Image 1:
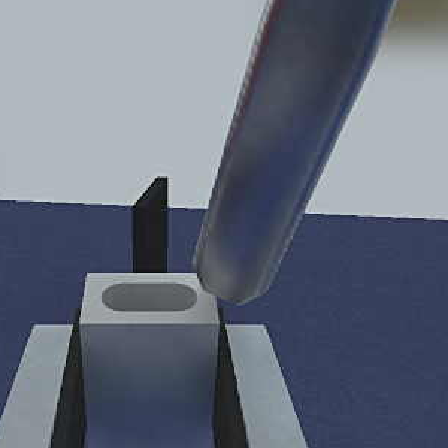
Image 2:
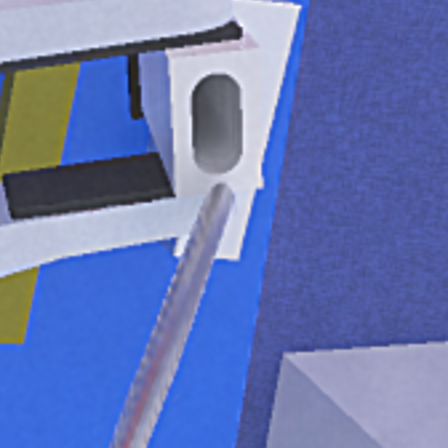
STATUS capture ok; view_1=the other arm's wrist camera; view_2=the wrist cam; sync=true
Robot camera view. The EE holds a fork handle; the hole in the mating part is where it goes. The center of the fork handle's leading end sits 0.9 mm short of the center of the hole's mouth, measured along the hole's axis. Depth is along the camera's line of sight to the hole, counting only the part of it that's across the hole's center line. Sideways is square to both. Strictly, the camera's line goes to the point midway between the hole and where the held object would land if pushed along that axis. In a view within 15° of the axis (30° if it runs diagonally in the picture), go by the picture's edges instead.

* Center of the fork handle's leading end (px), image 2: (217, 202)
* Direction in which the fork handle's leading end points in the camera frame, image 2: [0.31, -0.60, 0.74]
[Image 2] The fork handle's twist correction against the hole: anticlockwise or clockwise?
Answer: The twist correction is anticlockwise.
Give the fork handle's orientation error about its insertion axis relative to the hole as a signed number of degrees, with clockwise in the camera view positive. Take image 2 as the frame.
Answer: 22°
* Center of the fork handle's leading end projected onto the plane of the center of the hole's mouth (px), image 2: (215, 199)
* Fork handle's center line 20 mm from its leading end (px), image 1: (265, 177)
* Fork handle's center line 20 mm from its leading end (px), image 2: (182, 296)
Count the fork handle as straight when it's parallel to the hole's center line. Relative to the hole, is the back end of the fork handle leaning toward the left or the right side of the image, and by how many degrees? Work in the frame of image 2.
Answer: Toward the left side, 21 degrees
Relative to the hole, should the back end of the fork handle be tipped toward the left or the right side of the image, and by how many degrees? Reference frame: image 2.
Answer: Toward the right side, 21 degrees
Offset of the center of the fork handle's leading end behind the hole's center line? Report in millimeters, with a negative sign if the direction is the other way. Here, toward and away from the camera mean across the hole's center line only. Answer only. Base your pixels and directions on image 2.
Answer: 8
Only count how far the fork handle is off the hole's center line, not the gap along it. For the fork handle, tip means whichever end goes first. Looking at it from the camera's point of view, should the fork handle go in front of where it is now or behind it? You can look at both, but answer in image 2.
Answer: front
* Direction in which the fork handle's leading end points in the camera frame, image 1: [-0.11, 0.64, 0.76]
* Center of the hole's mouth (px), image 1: (149, 296)
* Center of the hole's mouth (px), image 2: (217, 125)
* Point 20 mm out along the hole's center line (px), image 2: (251, 186)
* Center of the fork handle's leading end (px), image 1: (223, 292)
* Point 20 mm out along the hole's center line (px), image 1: (149, 144)
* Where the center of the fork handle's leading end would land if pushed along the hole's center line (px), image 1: (222, 298)
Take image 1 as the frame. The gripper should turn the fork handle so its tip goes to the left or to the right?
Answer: So the tip goes to the right.
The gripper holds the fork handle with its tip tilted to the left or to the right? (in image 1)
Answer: The tip is tilted to the left.
